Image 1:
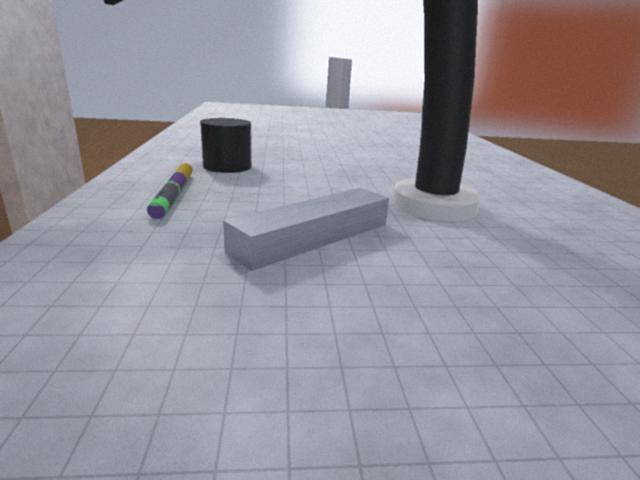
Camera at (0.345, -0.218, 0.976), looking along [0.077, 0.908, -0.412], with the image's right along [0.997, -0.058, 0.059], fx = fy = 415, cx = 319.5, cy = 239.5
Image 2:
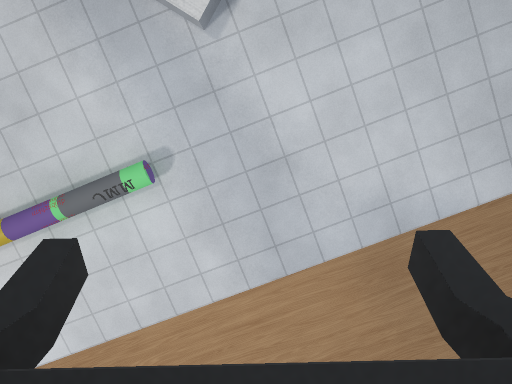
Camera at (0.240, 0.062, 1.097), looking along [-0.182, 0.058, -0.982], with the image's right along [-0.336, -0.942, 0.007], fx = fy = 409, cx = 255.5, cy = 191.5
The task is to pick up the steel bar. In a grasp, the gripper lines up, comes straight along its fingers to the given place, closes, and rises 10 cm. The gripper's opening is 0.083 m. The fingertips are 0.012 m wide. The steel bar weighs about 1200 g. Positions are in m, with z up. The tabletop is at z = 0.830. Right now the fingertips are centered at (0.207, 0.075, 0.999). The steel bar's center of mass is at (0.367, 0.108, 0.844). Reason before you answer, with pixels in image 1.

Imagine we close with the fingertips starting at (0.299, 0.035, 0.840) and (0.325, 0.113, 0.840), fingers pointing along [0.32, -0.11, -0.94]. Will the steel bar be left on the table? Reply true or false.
Open fingertips: (218, 264) and (264, 222)
Their height above the table: 0.010 m
Way in: clear.
The fingers overlap it by 0.020 m from their tips.
They meet a corner or a slope.
That's too steep for friction to hold.
Answer: true
